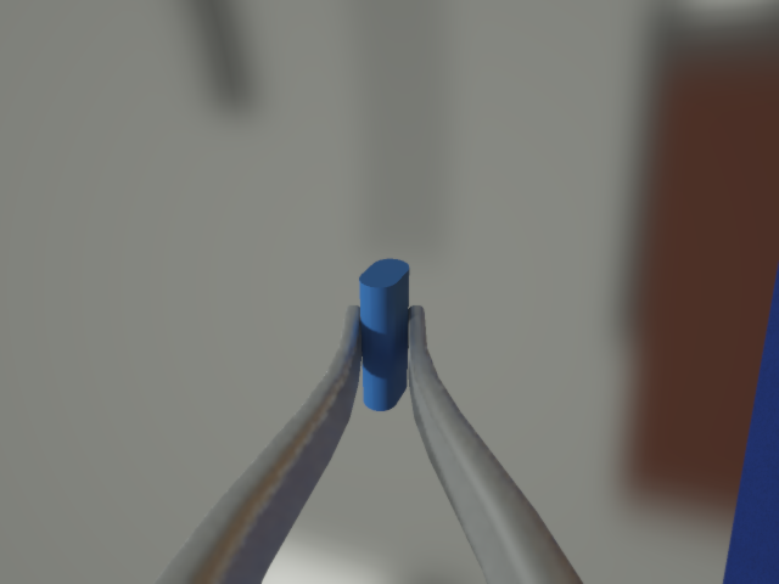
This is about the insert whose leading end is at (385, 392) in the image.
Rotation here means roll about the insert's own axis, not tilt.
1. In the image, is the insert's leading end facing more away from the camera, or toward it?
away

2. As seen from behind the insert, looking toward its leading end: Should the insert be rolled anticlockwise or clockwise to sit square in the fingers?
anticlockwise

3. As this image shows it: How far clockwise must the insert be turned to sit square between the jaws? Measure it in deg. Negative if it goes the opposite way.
-23.0
